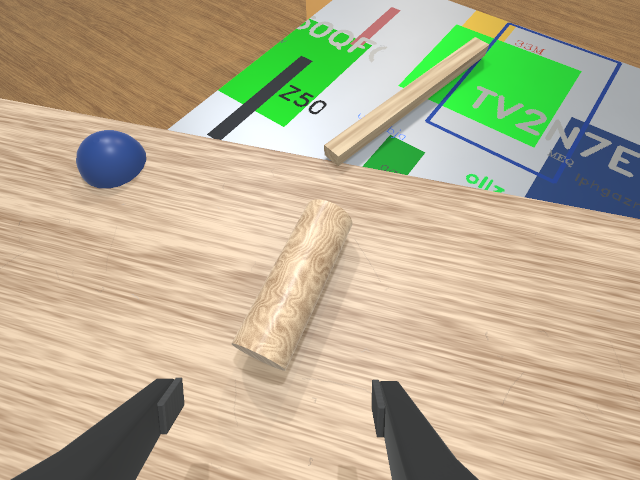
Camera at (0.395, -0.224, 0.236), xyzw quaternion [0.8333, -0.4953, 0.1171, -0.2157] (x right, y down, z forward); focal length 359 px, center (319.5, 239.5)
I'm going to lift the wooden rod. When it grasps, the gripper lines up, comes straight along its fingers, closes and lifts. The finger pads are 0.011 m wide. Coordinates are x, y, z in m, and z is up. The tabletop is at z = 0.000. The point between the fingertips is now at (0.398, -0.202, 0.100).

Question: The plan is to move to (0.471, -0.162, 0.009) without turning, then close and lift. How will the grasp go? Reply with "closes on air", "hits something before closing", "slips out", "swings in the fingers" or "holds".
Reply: holds

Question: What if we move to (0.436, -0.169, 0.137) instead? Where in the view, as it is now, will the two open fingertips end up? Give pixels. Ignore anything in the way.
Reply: (138, 216) and (339, 216)

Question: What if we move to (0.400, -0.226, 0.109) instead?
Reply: (235, 419) and (445, 422)

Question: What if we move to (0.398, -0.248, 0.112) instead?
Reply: (290, 466) and (518, 470)

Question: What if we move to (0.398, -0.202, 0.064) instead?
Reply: (212, 399) and (362, 401)

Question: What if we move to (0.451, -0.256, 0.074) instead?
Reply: (375, 346) and (527, 347)

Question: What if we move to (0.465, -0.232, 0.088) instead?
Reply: (343, 284) and (495, 285)

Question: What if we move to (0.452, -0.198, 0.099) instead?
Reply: (257, 263) and (416, 263)
